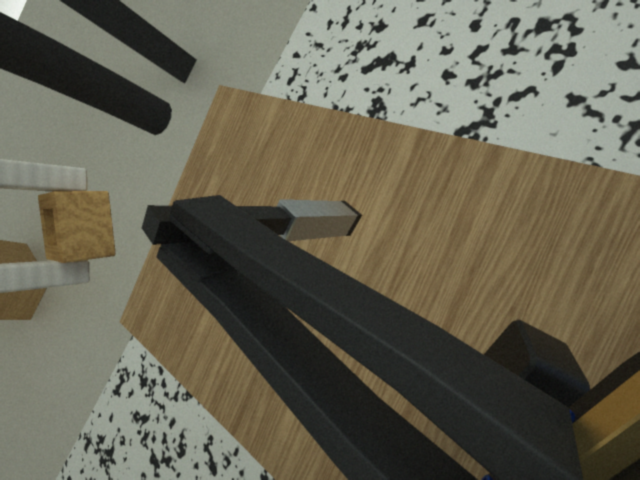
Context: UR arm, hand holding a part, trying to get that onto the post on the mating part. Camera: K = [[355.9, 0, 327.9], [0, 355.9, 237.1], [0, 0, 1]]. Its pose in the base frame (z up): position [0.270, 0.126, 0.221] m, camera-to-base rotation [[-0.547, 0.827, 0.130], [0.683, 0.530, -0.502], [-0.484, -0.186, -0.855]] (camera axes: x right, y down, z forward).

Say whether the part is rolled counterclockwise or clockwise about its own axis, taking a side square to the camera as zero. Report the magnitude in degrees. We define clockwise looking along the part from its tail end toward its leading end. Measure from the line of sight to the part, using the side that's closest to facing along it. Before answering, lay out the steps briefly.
Across its leading end, its midline runs from (97, 192) to (104, 254)
Square to the camera, that would run from (97, 192) to (105, 254)
So it's rolled about 1° clockwise
Answer: clockwise, 1°
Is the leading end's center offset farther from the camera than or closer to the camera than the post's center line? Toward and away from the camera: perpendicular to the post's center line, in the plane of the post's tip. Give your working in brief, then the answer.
Leading end at (101, 223), post at (150, 225)
Gap along the axis ≈ 13.0 mm
Pushed straight on, it lands at (148, 222)
Its miss has a component of 2.1 px farther from the camera
Scale that way ≈ 1.51 px/mm
Offset = 2.1 / 1.51 = 1.4 mm
Answer: farther
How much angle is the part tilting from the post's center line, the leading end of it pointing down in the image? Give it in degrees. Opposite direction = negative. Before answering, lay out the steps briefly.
Leading end at (101, 223)
10 mm back along its center line: (58, 226)
If it were straight, that would be at (58, 225)
The difference has a component of 1.8 px down in the image
At about 3.84 px/mm, that's 1.8 / 3.84 = 0.5 mm
Its tail end leans asin(0.5 / 10) = 3° that way, so its leading end points up in the image
Answer: -3
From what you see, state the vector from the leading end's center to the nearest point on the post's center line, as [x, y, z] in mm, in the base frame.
[0.0, 1.6, 0.0]
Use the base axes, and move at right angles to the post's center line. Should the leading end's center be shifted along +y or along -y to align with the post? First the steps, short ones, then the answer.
Move down in the image ≈ 0.8 mm, along [0.82, 0.52, -0.25]
Move farther from the camera ≈ -1.4 mm, along [0.50, -0.85, -0.15]
y: 0.8 × 0.52 + -1.4 × -0.85 = 1.6 mm
Answer: +y
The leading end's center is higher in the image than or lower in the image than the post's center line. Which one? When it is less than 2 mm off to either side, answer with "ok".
ok
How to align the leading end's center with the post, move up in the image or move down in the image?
down
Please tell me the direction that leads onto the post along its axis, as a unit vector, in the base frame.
[-0.29, 0.00, -0.96]
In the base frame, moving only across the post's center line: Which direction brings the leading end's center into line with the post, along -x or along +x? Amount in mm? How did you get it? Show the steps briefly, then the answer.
Move down in the image ≈ 0.8 mm, along [0.82, 0.52, -0.25]
Move farther from the camera ≈ -1.4 mm, along [0.50, -0.85, -0.15]
x: 0.8 × 0.82 + -1.4 × 0.5 = 0.0 mm
Answer: 0.0 mm
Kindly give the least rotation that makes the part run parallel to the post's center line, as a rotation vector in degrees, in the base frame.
[0, -3, 0]
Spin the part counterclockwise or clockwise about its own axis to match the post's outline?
clockwise
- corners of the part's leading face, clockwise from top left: (87, 194), (109, 190), (116, 256), (94, 252)
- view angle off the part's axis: 73°
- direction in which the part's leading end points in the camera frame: [0.65, -0.11, 0.76]
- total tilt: 3°
